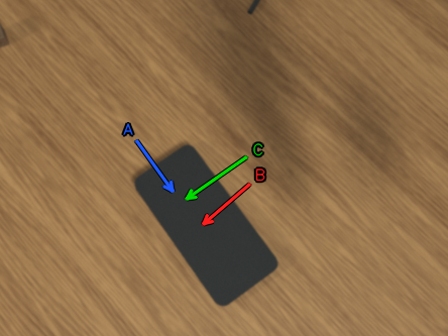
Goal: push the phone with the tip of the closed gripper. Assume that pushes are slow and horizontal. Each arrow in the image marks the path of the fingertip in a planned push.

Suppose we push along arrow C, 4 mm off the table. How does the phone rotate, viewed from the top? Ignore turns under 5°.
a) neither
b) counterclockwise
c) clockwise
b
